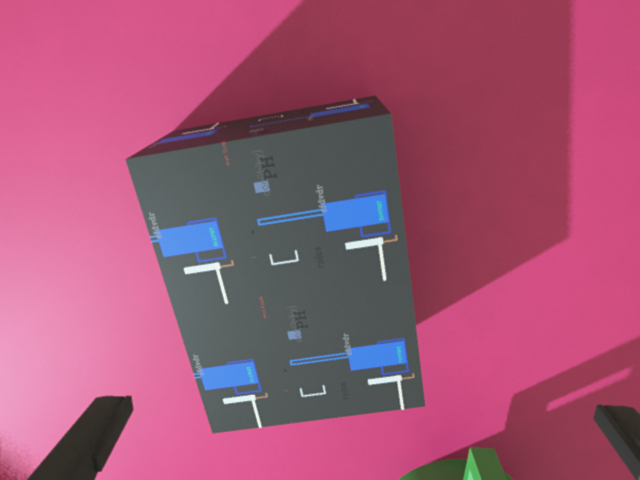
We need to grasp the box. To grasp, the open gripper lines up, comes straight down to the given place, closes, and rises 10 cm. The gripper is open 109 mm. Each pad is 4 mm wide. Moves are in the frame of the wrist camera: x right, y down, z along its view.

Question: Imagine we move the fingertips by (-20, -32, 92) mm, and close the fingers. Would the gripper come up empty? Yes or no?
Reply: No
